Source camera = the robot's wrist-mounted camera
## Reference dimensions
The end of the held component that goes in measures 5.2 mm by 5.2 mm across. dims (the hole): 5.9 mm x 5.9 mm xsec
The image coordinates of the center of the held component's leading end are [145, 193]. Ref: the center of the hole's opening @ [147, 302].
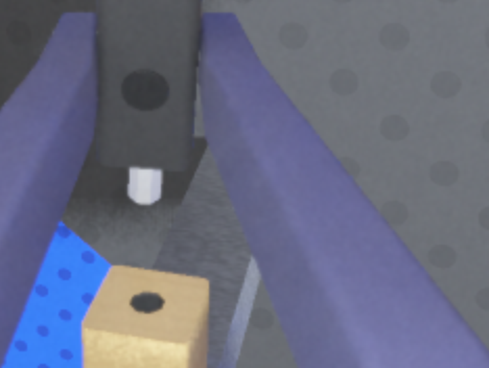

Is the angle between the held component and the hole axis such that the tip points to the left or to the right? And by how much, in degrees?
Left, 1°

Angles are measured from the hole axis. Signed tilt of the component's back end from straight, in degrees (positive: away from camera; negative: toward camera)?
-10°

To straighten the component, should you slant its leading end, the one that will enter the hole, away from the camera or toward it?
toward

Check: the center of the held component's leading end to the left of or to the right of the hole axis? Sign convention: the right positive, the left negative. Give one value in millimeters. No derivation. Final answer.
-0.3

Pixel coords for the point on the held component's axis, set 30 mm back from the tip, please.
[149, 40]

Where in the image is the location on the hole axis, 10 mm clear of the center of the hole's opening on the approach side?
[147, 254]

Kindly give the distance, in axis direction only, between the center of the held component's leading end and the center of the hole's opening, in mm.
22.6 mm

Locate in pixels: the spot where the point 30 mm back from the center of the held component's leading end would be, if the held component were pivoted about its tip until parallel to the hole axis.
[144, 23]

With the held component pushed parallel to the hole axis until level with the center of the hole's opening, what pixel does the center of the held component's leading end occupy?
[145, 306]
